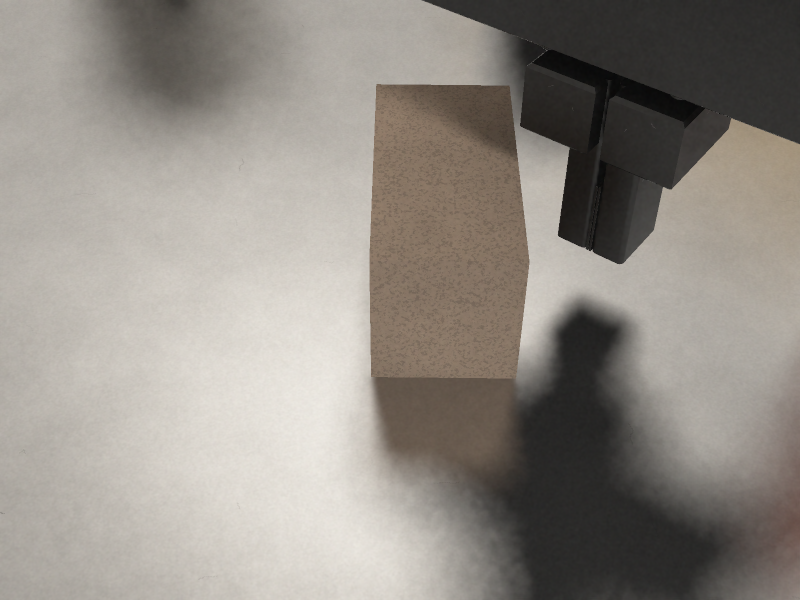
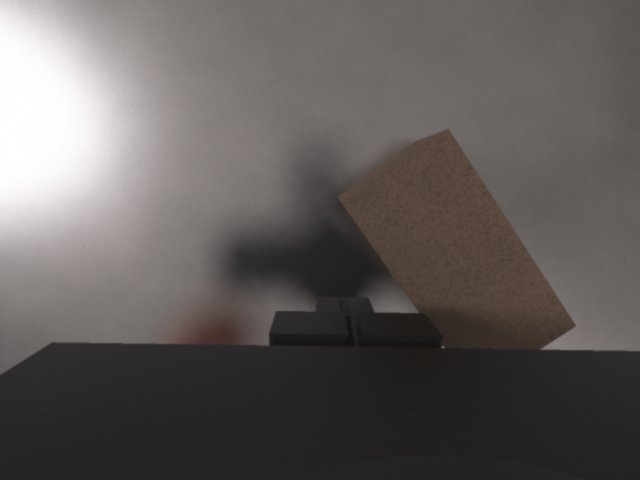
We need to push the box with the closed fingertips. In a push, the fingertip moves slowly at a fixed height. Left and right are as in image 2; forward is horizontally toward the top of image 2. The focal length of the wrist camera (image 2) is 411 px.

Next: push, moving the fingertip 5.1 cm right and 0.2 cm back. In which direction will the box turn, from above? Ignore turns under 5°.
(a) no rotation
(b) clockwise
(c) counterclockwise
c
